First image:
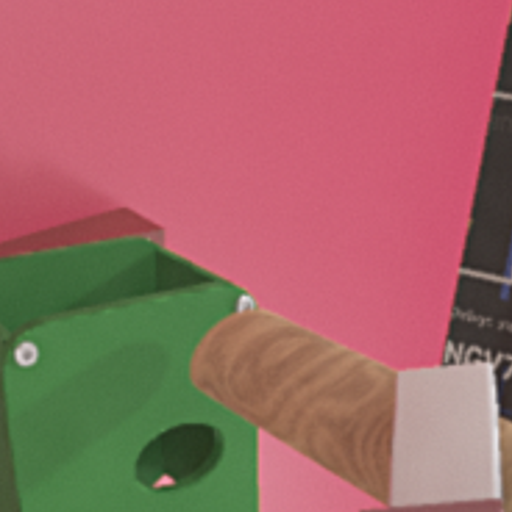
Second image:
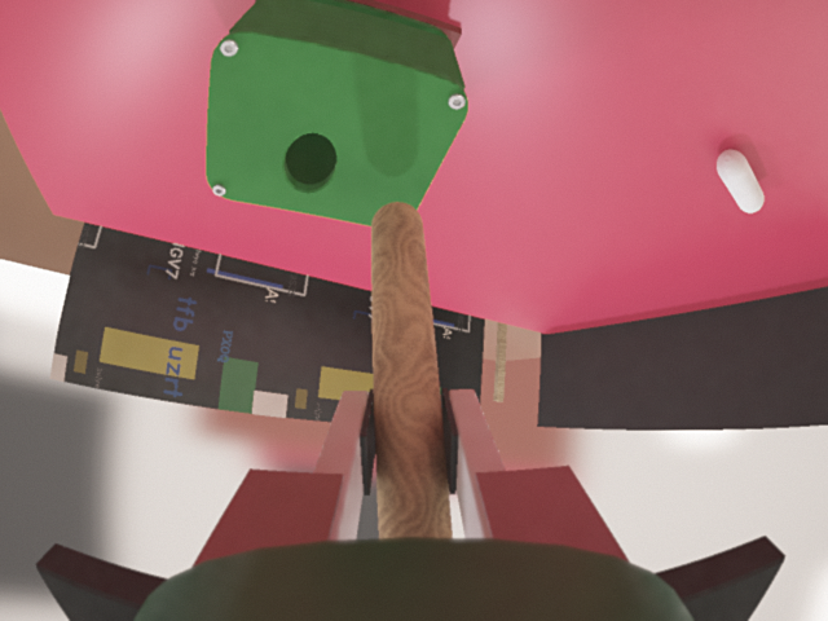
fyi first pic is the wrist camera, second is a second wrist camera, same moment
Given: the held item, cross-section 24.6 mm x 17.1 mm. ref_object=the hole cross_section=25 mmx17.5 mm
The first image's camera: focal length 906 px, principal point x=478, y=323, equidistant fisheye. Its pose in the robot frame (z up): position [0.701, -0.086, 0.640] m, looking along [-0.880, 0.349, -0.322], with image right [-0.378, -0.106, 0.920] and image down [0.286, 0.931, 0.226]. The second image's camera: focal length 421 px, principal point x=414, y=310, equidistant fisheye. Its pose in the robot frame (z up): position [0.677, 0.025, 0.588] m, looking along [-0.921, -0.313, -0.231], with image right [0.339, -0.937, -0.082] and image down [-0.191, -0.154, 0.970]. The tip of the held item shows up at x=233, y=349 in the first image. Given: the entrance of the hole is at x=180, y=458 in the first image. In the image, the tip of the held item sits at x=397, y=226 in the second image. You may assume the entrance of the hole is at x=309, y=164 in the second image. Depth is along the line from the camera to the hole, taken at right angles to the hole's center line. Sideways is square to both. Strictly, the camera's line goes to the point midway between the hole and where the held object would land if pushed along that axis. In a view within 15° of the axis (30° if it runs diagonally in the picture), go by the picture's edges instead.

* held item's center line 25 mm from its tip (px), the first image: x=302, y=387
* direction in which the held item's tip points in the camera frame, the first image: [-0.74, -0.28, 0.61]
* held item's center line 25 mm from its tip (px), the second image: x=400, y=288
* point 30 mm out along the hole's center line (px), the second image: x=296, y=229
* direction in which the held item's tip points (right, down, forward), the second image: [-0.06, -0.85, 0.52]
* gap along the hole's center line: 14.1 mm
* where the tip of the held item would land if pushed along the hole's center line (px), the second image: x=396, y=197
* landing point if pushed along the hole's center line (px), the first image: x=200, y=328

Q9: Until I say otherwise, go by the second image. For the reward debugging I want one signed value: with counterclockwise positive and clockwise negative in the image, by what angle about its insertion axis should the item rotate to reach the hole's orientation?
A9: -20°

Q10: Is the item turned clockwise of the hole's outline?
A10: No.

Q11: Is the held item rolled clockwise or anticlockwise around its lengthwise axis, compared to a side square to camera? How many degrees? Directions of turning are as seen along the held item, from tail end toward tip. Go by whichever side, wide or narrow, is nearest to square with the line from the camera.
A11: 1 degree clockwise

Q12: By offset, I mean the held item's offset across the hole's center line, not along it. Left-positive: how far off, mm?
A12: -30.6 mm

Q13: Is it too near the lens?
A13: No

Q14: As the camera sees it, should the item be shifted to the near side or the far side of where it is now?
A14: the near side

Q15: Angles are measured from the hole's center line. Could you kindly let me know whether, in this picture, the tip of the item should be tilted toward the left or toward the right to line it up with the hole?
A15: The tip should be tilted toward the right.

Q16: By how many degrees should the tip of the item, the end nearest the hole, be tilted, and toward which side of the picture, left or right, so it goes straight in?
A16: 2° to the right

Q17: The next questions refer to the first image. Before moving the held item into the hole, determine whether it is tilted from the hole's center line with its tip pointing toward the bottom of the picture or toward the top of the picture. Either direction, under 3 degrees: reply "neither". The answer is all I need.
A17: neither
